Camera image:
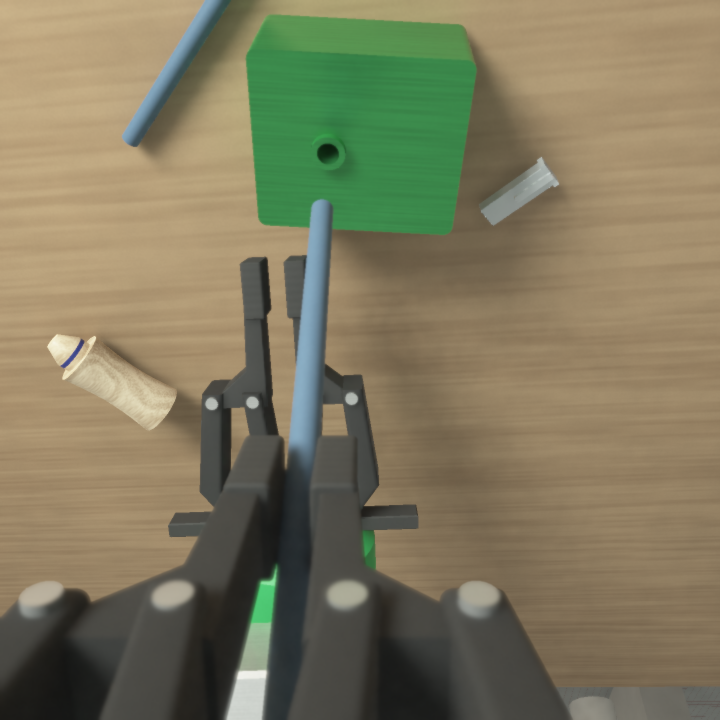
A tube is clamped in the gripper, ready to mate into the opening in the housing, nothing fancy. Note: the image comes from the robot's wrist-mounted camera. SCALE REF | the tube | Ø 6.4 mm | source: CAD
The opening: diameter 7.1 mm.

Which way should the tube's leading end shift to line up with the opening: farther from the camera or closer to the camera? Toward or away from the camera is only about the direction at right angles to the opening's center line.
closer
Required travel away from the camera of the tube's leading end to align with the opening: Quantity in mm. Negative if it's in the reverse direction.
-5.3
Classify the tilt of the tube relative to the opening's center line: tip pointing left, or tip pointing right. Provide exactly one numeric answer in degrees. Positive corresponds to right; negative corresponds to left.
-3
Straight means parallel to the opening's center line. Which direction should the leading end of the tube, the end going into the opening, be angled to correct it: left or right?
right
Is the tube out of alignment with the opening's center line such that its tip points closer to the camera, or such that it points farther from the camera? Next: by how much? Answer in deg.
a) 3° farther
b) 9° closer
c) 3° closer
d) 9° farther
c
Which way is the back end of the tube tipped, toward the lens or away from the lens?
Away from the lens
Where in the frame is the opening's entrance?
(328, 154)
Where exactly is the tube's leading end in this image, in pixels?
(322, 209)
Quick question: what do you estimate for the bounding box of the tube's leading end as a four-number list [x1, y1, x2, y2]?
[311, 199, 333, 218]
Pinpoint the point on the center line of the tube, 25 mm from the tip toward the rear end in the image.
(318, 261)
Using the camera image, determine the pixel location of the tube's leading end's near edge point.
(324, 199)
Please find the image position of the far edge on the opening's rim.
(326, 164)
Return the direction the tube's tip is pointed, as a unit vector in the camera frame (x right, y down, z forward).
[0.00, -0.72, 0.70]
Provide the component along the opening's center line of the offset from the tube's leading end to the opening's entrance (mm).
24.7
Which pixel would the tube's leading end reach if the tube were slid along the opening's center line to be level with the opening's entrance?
(328, 169)
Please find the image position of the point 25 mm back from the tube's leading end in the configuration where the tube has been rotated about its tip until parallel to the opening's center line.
(314, 257)
